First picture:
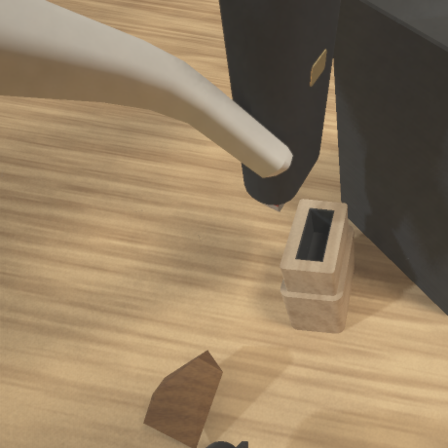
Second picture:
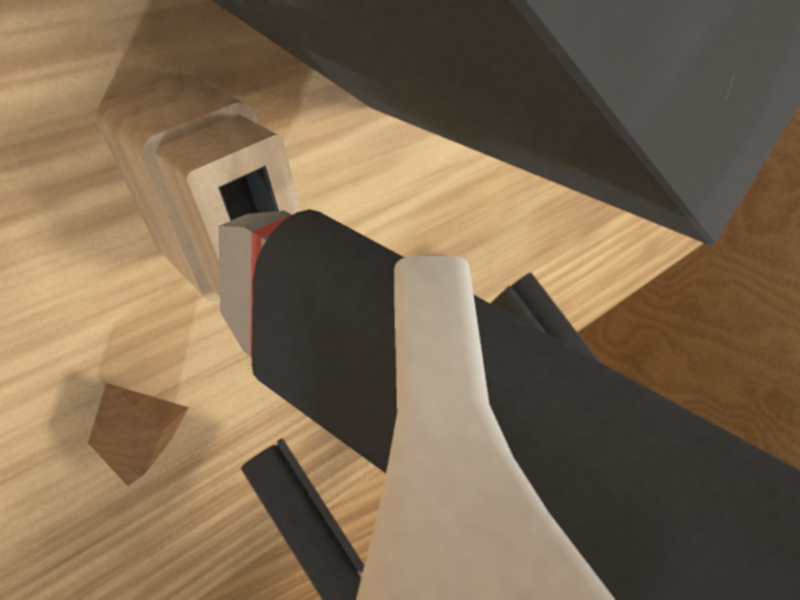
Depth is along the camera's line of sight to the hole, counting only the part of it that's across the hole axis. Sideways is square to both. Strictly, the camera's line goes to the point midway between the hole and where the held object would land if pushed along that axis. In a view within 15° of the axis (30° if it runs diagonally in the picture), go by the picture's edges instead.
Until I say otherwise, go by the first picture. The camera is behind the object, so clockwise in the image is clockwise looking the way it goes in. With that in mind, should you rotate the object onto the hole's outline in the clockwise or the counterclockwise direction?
Rotate it in the counterclockwise direction.

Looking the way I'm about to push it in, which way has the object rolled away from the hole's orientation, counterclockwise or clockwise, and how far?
Clockwise, 14.1°.

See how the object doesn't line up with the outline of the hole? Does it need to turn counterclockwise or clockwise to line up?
counterclockwise

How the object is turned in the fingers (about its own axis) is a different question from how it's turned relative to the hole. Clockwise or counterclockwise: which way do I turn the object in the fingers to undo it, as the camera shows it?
counterclockwise

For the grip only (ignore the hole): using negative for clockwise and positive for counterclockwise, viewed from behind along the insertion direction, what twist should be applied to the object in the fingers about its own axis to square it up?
14.1°

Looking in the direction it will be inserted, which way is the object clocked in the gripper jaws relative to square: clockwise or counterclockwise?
Clockwise

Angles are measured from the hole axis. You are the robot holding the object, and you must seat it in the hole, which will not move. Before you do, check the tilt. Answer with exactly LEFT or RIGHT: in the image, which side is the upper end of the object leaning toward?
RIGHT

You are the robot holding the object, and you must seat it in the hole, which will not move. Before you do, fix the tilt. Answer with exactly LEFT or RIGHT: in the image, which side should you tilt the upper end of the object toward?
LEFT

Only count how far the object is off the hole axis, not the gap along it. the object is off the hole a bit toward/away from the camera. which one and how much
away, 8.2 mm

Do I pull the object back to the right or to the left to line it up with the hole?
right

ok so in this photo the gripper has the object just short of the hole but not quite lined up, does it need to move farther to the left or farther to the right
farther to the right

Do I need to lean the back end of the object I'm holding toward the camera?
No.

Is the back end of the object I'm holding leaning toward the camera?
Yes.
